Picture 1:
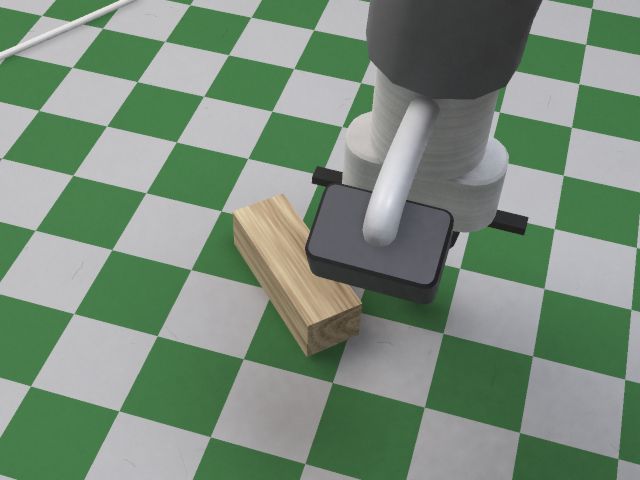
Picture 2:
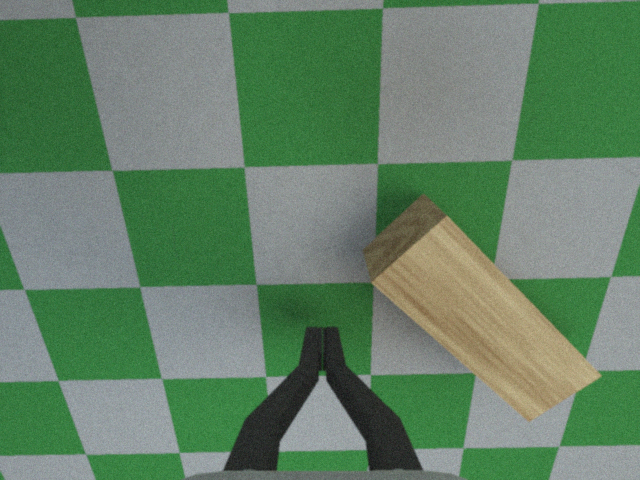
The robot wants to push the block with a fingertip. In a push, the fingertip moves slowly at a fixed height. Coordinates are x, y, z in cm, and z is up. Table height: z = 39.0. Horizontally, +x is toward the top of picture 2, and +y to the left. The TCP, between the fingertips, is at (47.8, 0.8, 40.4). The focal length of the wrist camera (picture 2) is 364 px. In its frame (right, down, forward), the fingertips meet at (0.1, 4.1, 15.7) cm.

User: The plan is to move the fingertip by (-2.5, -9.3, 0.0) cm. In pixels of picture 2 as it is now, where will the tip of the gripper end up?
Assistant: (527, 381)

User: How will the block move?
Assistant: It slides, and turns counterclockwise by about 15° (seen from above).
